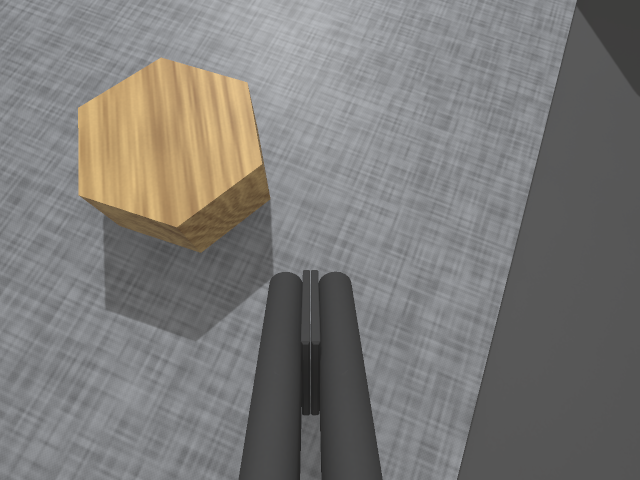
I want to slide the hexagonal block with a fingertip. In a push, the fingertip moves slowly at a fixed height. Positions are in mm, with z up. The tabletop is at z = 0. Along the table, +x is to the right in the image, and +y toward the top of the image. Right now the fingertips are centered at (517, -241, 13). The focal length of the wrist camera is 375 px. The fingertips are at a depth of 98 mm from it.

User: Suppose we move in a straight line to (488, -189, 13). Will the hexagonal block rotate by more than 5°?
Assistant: Yes

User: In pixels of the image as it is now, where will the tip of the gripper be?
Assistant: (215, 132)

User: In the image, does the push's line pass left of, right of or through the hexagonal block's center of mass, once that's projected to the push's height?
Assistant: Right of it

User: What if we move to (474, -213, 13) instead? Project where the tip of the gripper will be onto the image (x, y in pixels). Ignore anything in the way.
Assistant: (158, 205)

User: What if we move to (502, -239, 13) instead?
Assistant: (253, 294)

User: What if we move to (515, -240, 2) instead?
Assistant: (305, 305)
